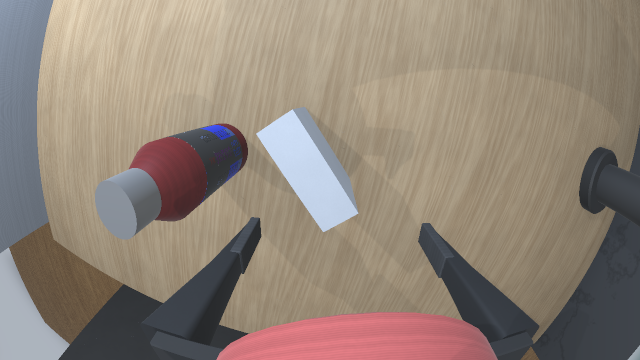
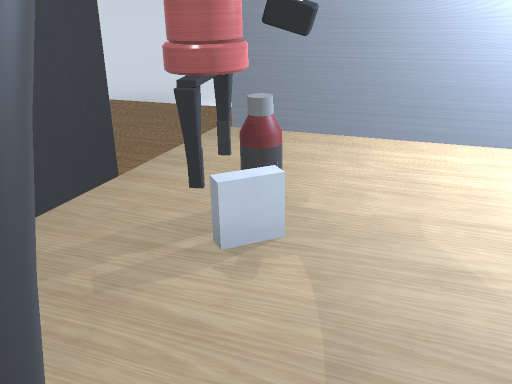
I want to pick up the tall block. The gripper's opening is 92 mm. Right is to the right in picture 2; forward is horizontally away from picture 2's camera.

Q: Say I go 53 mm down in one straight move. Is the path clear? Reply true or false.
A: true
